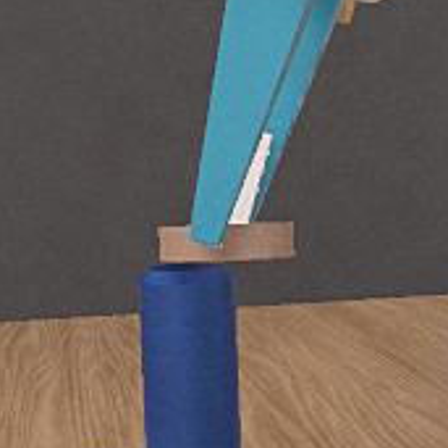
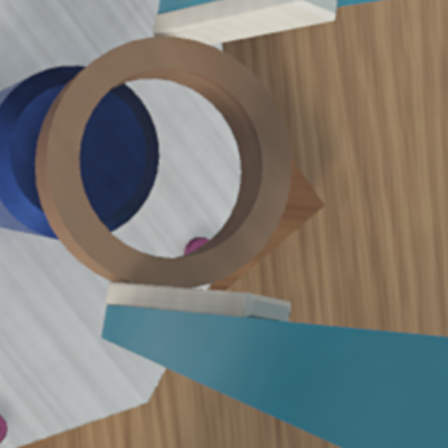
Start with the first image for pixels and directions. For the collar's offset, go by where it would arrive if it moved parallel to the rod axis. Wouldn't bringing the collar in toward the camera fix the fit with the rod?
No
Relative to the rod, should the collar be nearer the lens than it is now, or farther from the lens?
Farther
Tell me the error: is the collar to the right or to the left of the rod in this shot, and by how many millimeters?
To the right, 8 millimeters
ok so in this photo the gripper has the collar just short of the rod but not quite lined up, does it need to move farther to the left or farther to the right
farther to the left
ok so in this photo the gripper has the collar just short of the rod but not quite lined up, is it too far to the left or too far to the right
too far to the right
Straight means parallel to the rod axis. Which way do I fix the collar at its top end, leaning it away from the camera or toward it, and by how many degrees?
Toward the camera, 5°
